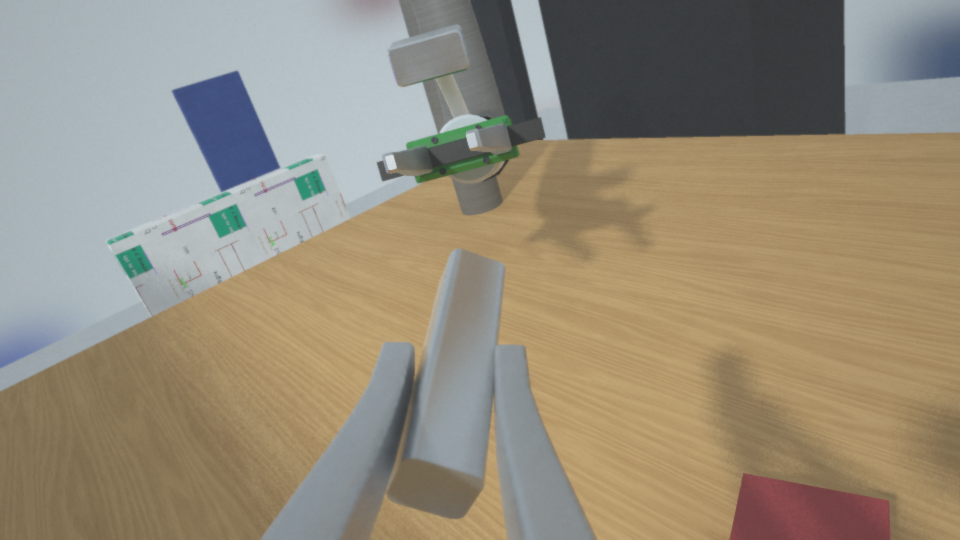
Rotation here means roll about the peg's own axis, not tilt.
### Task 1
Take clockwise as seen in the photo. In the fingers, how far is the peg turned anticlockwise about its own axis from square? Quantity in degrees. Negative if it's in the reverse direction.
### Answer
-19
